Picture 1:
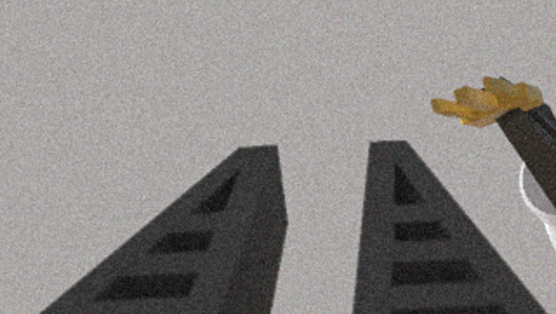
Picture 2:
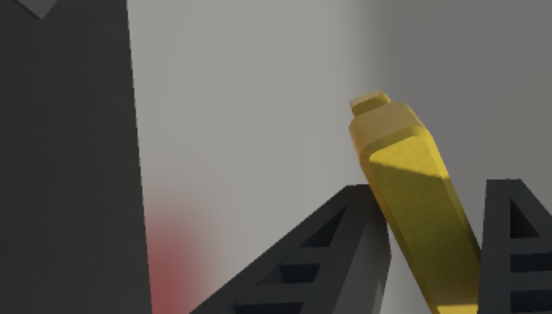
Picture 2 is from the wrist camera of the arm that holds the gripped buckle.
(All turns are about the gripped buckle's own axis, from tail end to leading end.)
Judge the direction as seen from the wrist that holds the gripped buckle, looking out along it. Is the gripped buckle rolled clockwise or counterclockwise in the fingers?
Counterclockwise
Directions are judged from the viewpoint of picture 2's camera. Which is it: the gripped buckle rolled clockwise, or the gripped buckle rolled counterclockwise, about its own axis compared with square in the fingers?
Counterclockwise
